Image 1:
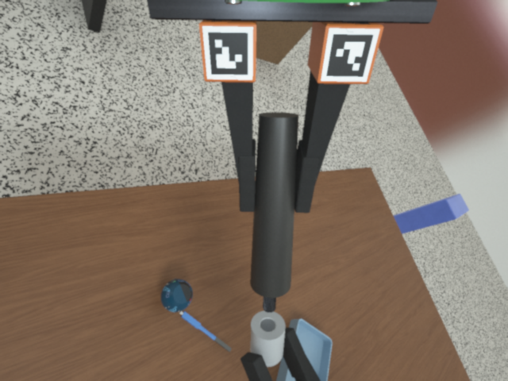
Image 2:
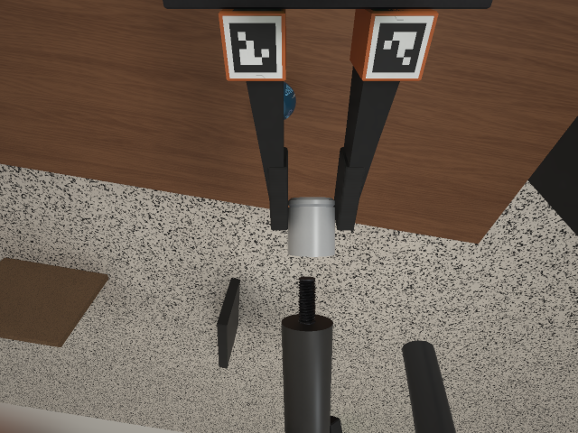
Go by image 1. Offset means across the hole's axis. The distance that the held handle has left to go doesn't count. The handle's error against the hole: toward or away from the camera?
Away
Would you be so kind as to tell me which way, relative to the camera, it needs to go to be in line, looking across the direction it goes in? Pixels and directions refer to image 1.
Toward the camera
